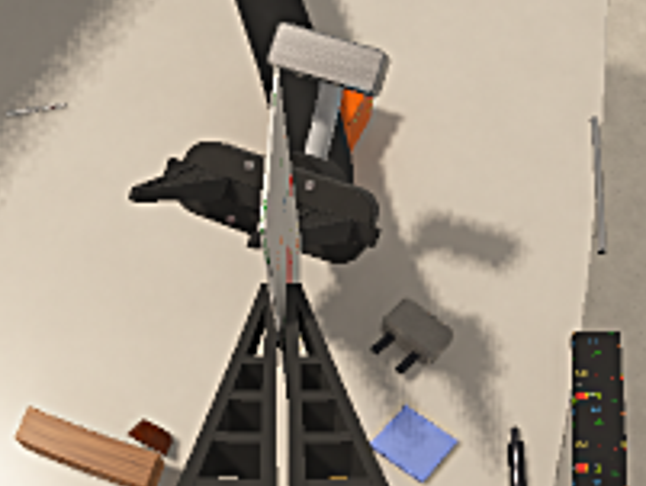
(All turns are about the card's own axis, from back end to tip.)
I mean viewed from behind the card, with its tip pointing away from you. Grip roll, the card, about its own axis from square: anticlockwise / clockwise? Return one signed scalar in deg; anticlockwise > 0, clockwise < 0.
7

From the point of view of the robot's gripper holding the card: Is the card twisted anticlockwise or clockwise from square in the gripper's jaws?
Anticlockwise

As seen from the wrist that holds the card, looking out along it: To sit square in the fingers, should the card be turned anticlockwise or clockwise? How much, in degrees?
Clockwise, 7°
